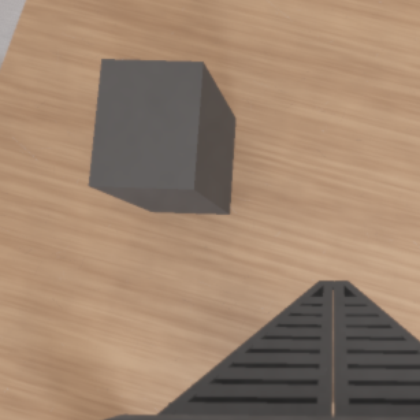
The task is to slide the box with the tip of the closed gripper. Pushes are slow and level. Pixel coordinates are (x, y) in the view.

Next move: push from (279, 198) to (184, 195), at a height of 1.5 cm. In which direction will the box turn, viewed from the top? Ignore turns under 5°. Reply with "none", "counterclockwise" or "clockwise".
clockwise
